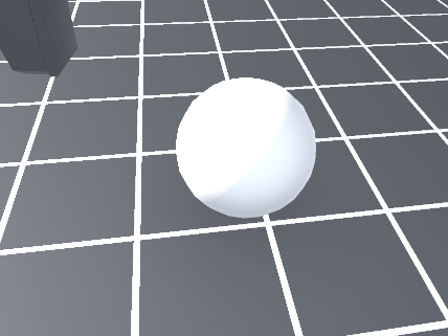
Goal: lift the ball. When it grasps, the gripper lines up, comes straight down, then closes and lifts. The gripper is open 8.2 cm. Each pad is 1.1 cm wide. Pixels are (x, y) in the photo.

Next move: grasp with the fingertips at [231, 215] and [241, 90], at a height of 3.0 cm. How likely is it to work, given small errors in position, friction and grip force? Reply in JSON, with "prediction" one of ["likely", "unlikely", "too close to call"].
{"prediction": "likely"}
